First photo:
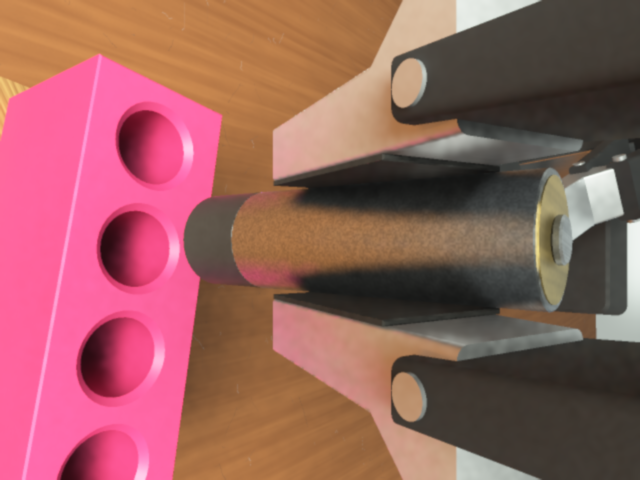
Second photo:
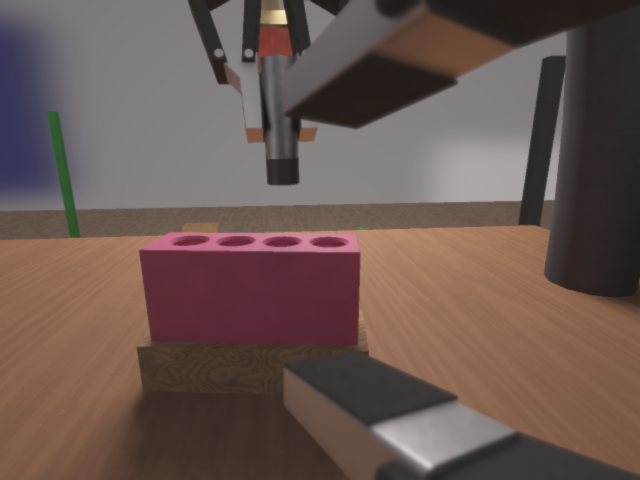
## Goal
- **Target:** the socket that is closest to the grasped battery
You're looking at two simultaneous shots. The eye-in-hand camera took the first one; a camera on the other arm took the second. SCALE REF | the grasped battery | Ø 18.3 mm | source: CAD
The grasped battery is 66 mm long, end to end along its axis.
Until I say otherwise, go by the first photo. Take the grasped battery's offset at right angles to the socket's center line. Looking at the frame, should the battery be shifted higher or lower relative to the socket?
Lower
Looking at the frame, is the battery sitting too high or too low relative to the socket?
Too high
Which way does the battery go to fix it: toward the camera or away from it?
Away from the camera, 2.5 mm.
